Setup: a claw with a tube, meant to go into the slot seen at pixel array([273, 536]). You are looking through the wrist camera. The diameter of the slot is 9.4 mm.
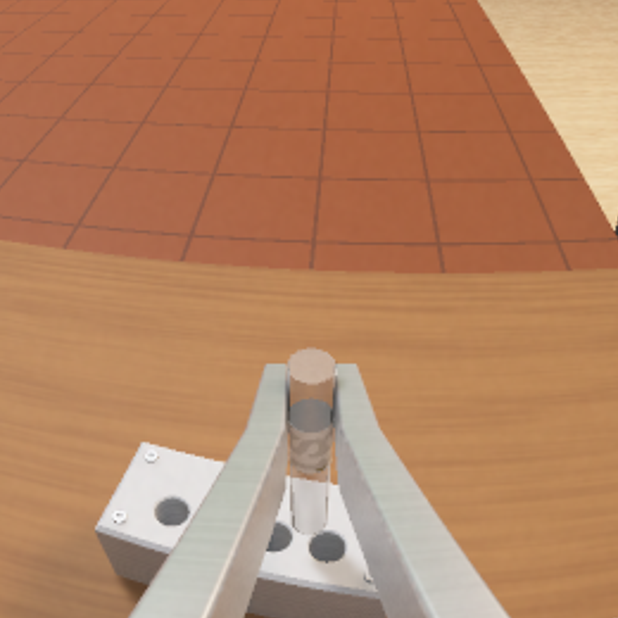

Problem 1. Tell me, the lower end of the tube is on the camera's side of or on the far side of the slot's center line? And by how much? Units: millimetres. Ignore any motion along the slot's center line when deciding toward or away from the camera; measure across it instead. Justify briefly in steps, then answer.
Tip at [309, 521], slot at [273, 536]
Gap along the axis ≈ 10.2 mm
Pushed straight in, it lands at [309, 540]
Its miss has a component of 4.8 px towards the camera
Scale that way ≈ 3.2 px/mm
Offset = 4.8 / 3.2 = 1.5 mm
Answer: Camera's side, 1.5 mm
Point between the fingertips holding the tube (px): [310, 394]
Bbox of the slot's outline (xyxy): [255, 521, 292, 551]
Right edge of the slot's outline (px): [292, 535]
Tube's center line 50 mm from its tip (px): [311, 403]
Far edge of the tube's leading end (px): [308, 508]
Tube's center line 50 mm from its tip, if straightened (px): [309, 398]
